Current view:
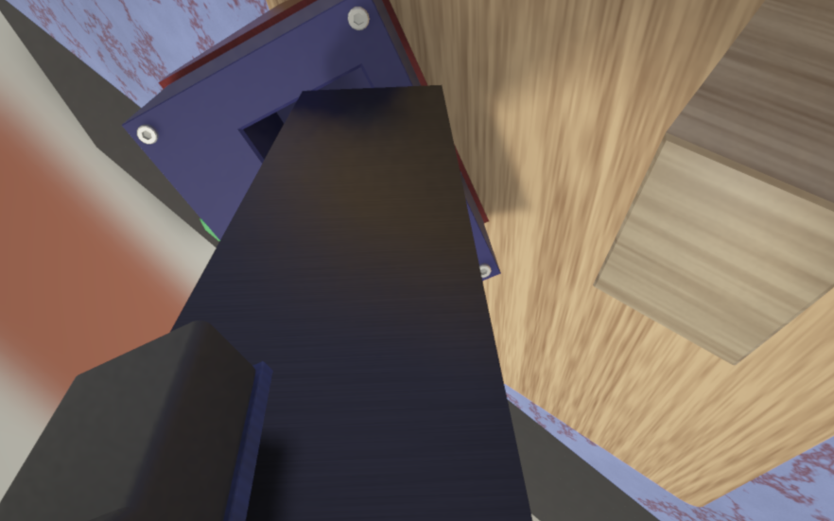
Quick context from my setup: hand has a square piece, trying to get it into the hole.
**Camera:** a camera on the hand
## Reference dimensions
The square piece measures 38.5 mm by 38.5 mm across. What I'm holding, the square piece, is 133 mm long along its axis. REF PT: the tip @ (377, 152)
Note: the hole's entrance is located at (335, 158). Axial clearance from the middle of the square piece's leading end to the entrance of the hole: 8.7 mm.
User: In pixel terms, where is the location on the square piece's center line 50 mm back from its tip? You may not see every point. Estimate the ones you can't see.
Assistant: (368, 242)
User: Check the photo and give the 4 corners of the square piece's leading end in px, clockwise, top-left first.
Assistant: (308, 93), (437, 88), (438, 203), (326, 207)
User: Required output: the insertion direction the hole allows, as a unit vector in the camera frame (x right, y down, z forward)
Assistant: [-0.06, -0.58, 0.81]
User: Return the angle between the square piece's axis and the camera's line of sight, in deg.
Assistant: 23°
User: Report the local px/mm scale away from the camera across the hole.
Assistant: 2.9
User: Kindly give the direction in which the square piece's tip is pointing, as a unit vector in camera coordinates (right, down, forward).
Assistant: [-0.02, -0.58, 0.81]
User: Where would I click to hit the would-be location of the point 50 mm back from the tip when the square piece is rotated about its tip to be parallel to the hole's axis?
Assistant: (378, 241)
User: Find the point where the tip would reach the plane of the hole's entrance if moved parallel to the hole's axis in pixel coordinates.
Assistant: (377, 141)
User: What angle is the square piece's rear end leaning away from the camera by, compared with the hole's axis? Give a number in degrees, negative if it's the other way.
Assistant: 1
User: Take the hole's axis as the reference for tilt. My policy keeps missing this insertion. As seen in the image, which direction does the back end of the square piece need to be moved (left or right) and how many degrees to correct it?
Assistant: Right, 3 degrees
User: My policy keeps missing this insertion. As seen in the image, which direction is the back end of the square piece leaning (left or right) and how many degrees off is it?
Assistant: Left, 3 degrees
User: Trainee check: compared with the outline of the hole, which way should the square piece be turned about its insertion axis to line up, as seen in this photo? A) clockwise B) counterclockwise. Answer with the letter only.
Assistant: B
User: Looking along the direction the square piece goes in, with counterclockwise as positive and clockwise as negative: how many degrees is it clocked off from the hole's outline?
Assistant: -23°
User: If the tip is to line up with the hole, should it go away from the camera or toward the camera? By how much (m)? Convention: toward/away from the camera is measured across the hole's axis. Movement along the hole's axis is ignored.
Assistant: away, 0.007 m
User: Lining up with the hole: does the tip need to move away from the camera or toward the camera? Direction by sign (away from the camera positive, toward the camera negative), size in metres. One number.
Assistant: 0.007
